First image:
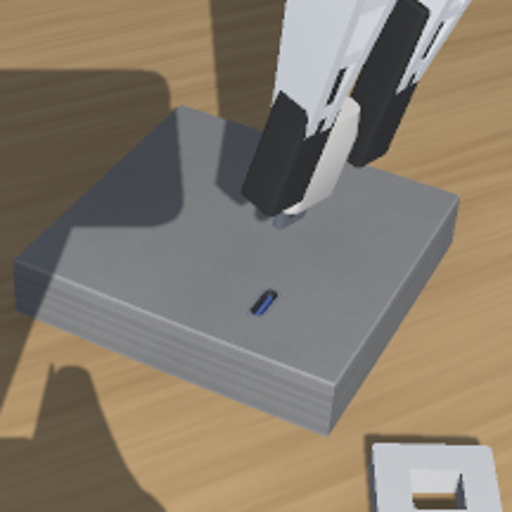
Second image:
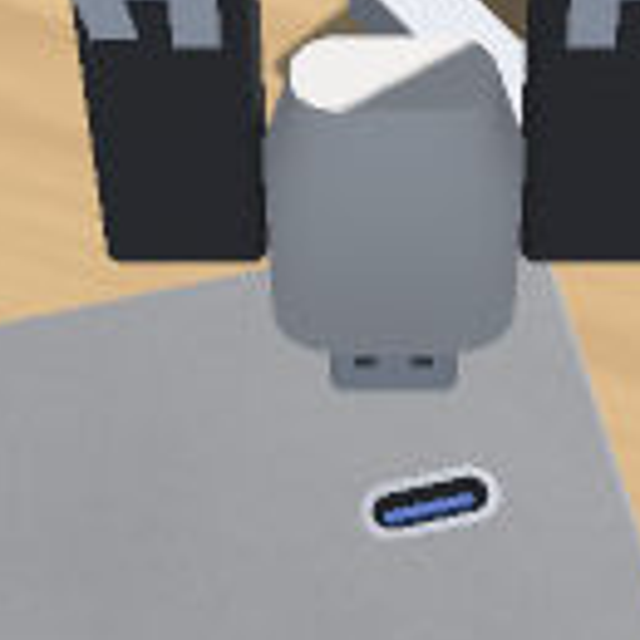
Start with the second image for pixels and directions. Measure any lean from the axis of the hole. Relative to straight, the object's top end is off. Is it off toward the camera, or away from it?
away
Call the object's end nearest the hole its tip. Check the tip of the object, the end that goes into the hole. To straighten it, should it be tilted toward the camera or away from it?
Away from it
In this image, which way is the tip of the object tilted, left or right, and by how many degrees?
Right, 6 degrees
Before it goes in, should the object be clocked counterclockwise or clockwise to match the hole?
counterclockwise
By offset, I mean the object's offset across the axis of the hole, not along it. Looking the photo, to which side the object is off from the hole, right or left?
Left
